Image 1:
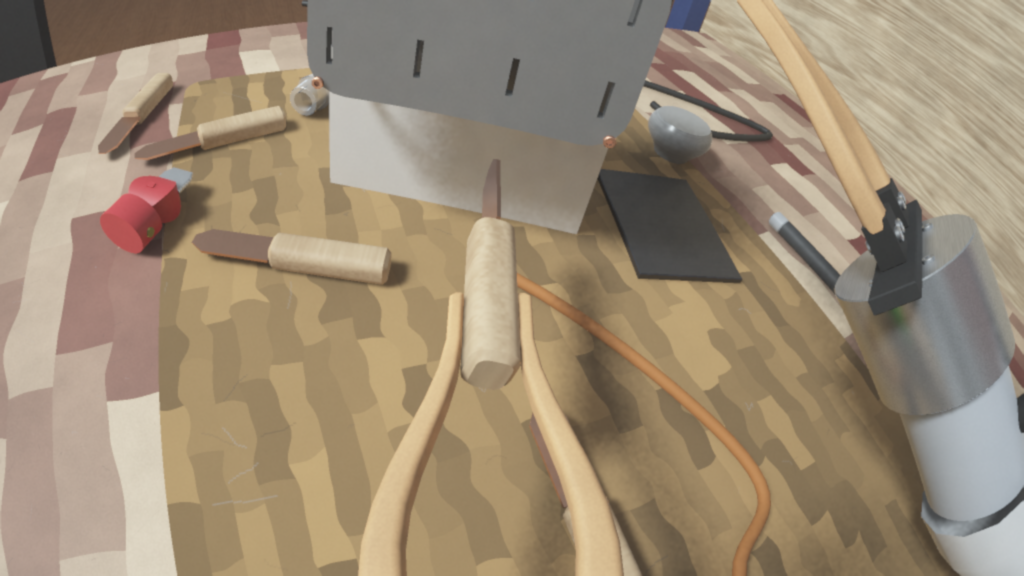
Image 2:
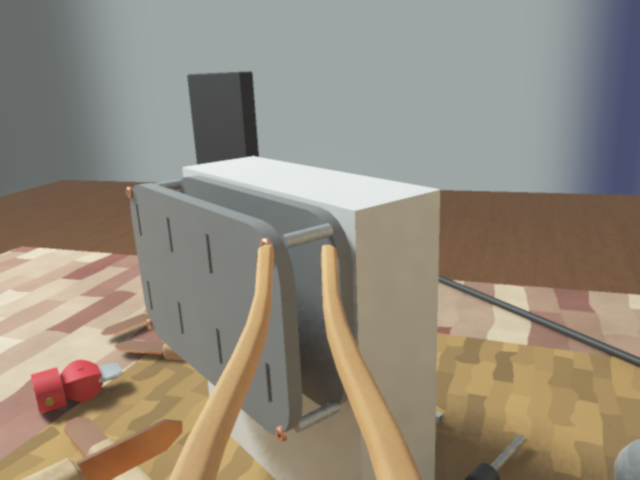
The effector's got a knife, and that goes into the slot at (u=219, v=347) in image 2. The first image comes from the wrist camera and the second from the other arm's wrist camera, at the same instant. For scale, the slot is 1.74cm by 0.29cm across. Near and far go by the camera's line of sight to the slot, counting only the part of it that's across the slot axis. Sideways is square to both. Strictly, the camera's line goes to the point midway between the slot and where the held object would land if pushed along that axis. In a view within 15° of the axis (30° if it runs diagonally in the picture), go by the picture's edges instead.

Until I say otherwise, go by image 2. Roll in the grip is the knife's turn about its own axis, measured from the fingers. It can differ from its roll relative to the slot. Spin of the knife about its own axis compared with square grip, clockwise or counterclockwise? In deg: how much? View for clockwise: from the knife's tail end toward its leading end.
19° clockwise

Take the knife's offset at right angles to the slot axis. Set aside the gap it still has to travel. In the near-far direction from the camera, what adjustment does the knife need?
Move it nearer the camera.

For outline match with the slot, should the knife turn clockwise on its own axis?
no

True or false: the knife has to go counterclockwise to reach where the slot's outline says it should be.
True.

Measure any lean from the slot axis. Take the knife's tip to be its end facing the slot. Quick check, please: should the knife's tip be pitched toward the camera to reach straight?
Yes

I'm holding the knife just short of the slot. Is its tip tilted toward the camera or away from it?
Away from the camera.

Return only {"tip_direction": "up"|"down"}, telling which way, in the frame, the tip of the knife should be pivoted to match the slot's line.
{"tip_direction": "down"}

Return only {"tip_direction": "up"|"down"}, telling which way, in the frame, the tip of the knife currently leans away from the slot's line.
{"tip_direction": "up"}
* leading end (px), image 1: (491, 164)
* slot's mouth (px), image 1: (512, 77)
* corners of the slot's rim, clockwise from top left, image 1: (513, 57), (520, 59), (511, 96), (504, 95)
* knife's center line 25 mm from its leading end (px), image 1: (491, 201)
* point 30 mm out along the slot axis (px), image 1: (503, 109)
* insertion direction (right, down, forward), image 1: [0.10, -0.71, 0.70]
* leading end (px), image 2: (182, 426)
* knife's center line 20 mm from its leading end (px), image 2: (138, 448)
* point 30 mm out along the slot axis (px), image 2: (152, 371)
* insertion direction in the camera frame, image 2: [0.79, -0.22, 0.58]
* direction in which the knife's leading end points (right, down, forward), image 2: [0.71, -0.21, 0.68]
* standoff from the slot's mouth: 21.1 mm
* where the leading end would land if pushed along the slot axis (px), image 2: (225, 407)
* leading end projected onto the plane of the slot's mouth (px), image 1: (497, 139)

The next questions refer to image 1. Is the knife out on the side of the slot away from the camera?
Yes

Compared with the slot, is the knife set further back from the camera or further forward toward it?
Further back
